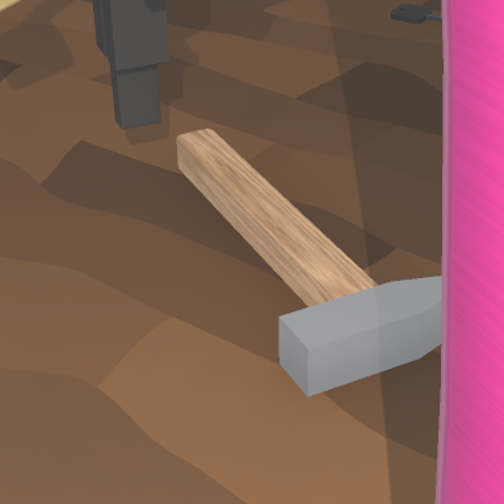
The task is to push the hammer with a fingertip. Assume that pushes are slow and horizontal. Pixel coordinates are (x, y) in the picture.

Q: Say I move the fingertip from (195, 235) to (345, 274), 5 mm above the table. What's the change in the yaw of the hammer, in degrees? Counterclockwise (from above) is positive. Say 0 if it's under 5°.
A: -35
